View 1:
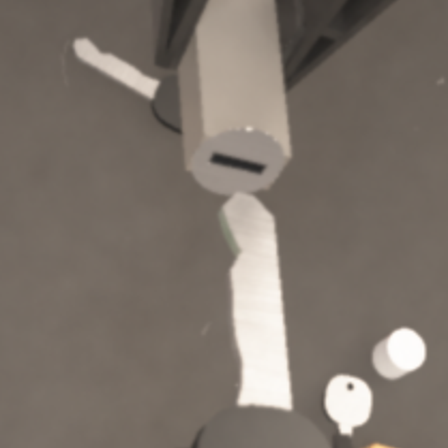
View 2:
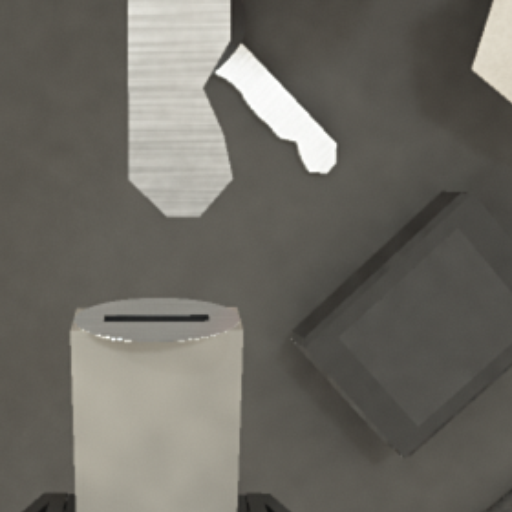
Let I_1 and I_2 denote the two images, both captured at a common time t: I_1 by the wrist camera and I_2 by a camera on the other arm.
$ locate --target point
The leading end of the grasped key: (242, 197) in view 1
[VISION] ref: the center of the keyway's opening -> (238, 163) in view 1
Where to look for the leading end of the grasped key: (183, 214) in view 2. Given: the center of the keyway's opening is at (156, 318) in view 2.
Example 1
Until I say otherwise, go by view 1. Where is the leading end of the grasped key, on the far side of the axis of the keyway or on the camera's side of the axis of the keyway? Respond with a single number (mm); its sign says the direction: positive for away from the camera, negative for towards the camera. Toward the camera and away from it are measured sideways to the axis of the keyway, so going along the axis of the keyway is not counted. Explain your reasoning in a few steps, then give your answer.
View 1: tip at (242, 197), keyway at (238, 163)
View 2: tip at (183, 214), keyway at (156, 318)
Let g be the gap along the axis, d the offset away from view 1's camera, and s the offset to the right in view 1
s ≈ 0.3 mm
In view 1 it looks 4.7 mm out along the axis: 0.78 g + 0.63 d = 4.7
In view 2 it looks 8.5 mm out along the axis: 0.97 g + 0.23 d - 0.13 s = 8.5
Solving: g = 10.0 mm, d = -4.9 mm
Answer: -4.9
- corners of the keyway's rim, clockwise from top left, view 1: (213, 151), (267, 165), (260, 175), (207, 162)
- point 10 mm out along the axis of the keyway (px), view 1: (242, 218)
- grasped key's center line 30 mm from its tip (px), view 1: (258, 383)
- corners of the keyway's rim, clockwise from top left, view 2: (104, 315), (208, 314), (209, 321), (103, 322)
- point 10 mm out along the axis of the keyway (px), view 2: (156, 206)
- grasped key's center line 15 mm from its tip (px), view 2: (186, 18)
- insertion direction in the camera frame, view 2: [0.02, 0.92, 0.39]
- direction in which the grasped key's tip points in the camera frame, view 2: [0.02, 0.92, 0.39]
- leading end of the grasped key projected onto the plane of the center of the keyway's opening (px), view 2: (181, 332)
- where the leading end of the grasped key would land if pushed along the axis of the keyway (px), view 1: (237, 140)
